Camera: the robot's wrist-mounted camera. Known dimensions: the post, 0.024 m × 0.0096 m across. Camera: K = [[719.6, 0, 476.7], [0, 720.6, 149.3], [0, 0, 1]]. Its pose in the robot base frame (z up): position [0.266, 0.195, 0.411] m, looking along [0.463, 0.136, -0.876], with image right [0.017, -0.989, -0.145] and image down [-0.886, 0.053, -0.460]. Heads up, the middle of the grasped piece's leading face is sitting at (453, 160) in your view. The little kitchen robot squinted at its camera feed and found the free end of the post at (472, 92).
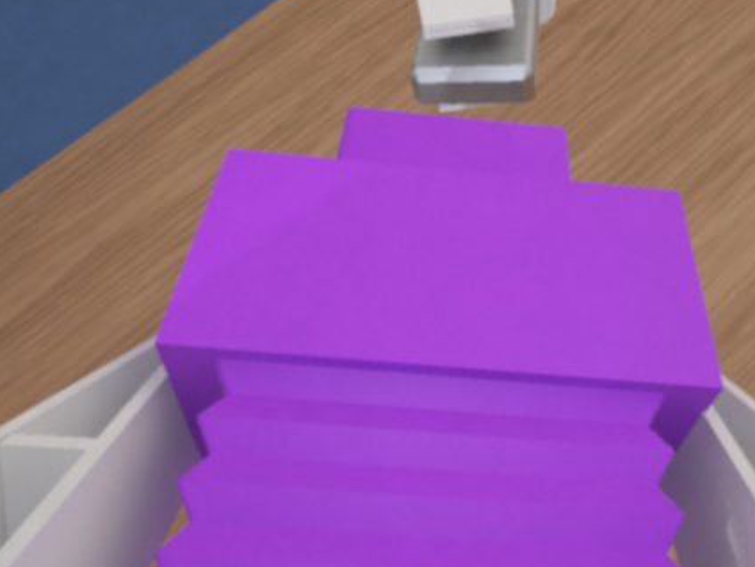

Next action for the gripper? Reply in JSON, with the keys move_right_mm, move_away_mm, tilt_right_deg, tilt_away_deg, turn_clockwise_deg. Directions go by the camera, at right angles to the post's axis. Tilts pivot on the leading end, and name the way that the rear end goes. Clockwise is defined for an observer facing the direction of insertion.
{"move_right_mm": 1.6, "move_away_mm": 6.2, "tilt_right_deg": -3, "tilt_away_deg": 2, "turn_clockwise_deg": -12}
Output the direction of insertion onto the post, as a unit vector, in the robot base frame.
[0.96, -0.03, -0.28]
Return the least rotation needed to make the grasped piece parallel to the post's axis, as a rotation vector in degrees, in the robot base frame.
[-1, -1, -4]
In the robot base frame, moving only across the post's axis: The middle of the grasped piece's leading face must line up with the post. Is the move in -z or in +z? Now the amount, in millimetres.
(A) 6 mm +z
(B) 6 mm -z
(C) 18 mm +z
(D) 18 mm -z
B
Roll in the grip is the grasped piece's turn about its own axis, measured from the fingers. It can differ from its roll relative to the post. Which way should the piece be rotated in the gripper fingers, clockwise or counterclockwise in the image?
Counterclockwise
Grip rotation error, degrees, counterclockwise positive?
-2°
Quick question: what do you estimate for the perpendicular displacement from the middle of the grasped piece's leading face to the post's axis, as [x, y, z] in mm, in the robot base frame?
[-1.8, 0.0, -6.1]
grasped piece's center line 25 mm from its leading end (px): (444, 290)
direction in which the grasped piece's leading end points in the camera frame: [0.03, -0.71, 0.71]
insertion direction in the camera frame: [0.09, -0.73, 0.68]
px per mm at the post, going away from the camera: 3.9
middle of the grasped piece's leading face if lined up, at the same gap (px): (458, 186)
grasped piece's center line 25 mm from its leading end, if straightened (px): (432, 293)
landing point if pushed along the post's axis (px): (467, 67)
